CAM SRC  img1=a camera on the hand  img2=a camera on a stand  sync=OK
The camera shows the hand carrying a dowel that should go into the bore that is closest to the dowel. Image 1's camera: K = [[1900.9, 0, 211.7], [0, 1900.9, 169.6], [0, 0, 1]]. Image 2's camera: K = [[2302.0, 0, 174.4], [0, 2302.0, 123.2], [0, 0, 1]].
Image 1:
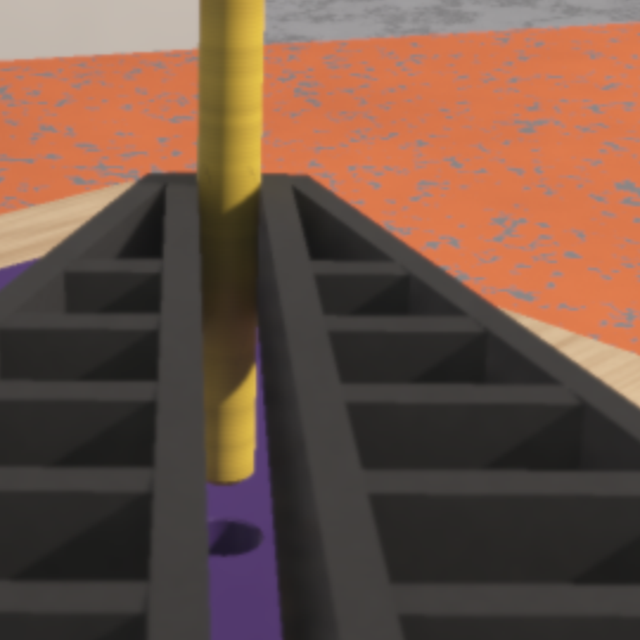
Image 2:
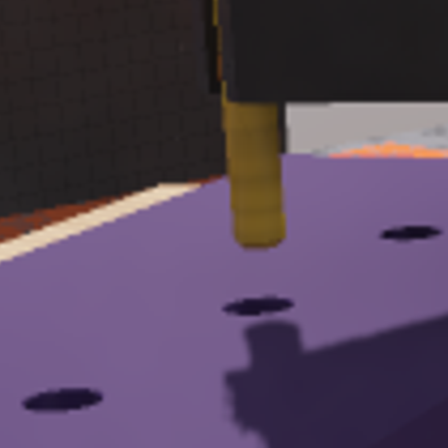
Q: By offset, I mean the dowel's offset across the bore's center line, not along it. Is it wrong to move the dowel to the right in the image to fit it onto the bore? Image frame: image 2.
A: Yes
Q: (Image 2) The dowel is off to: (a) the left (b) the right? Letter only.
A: b
